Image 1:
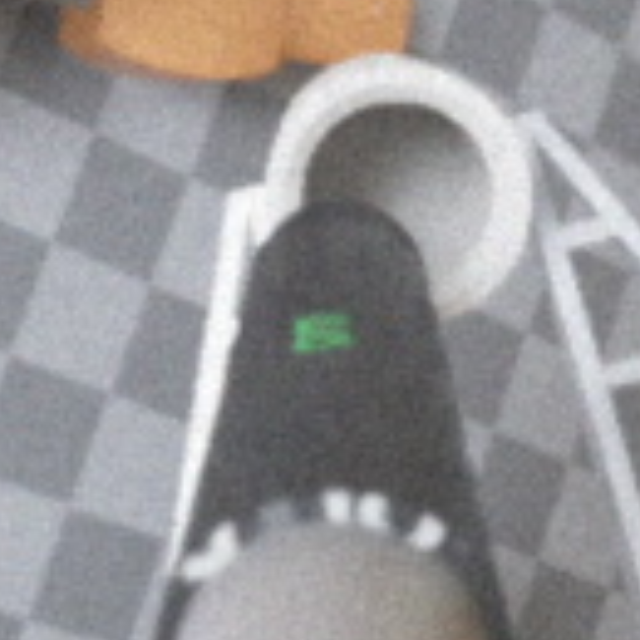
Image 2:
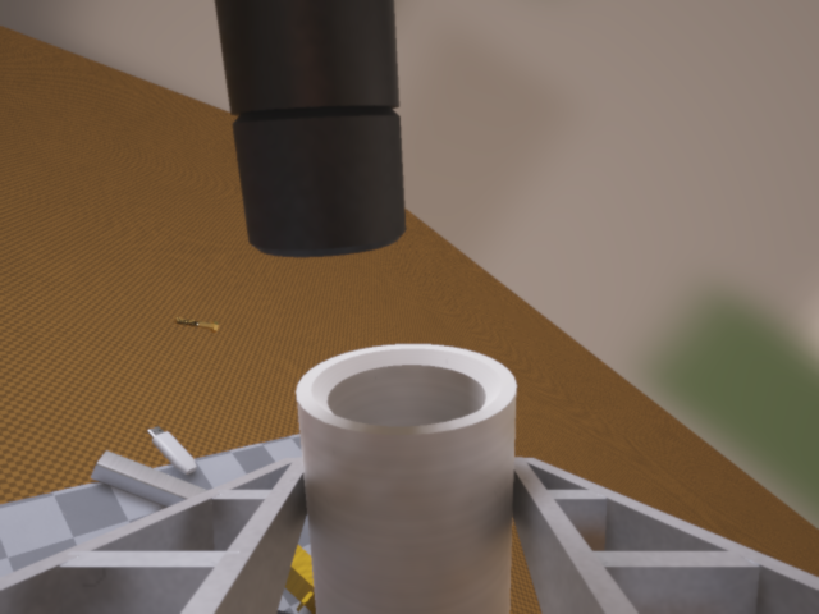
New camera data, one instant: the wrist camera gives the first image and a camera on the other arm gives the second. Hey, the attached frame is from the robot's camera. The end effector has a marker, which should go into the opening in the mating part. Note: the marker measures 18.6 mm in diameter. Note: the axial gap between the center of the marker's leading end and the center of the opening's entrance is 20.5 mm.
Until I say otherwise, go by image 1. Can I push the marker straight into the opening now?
No. Tilt the marker's tail end 2° up in the image, pivoting on its leading end. Move the marker 7.0 mm right and 7.2 mm up in the image. Then push it straight in.
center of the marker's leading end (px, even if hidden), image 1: (338, 285)
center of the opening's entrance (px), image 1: (398, 198)
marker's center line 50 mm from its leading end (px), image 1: (337, 395)
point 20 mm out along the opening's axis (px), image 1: (405, 216)
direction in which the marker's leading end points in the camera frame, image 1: [0.00, -0.13, 0.99]
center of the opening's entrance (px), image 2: (406, 381)
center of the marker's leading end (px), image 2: (329, 242)
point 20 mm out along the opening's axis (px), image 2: (402, 238)
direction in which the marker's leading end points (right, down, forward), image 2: [0.05, 0.95, 0.31]
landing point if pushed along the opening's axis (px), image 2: (339, 398)
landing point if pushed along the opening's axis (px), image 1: (336, 261)

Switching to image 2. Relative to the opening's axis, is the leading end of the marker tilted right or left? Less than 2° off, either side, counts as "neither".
neither

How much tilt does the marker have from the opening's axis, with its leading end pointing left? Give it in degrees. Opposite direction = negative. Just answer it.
-1
